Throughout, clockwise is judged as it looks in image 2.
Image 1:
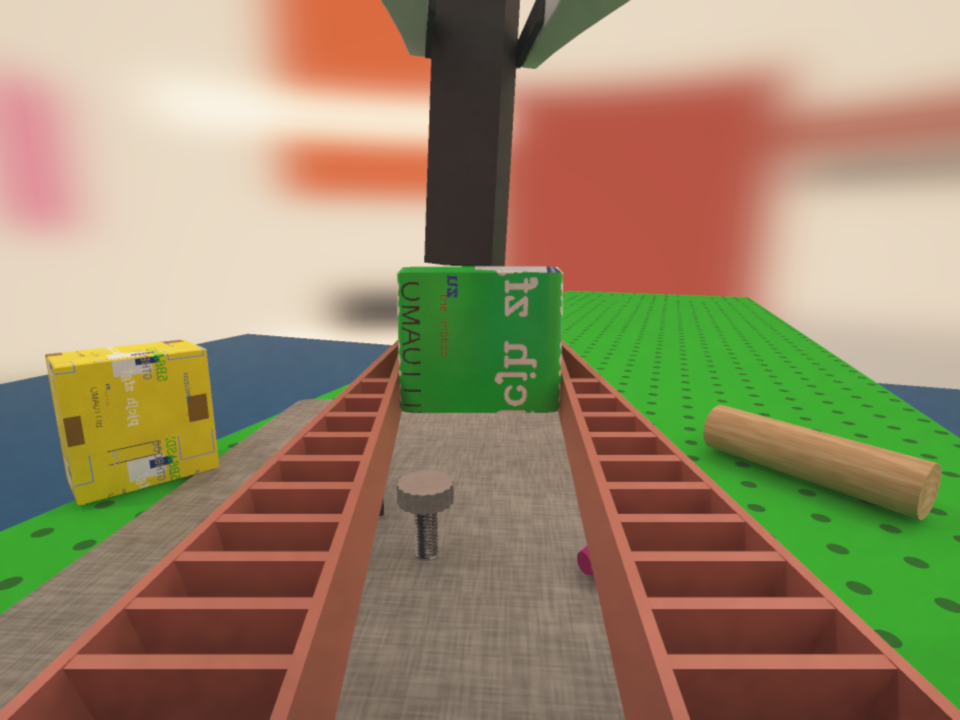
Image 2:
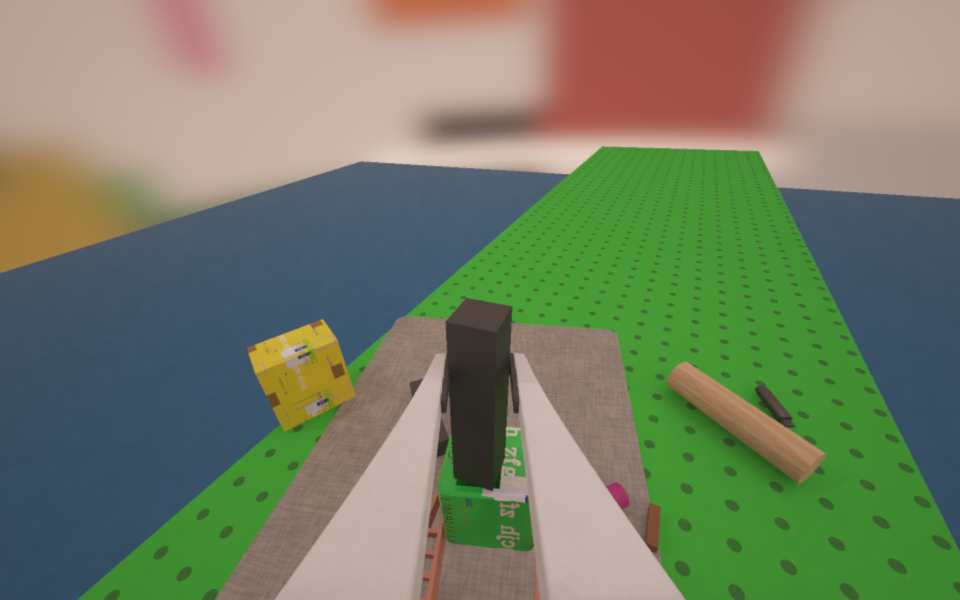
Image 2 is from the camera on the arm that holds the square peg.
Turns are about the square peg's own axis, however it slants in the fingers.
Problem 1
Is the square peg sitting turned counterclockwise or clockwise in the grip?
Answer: clockwise
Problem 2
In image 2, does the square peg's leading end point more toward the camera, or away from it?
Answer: away
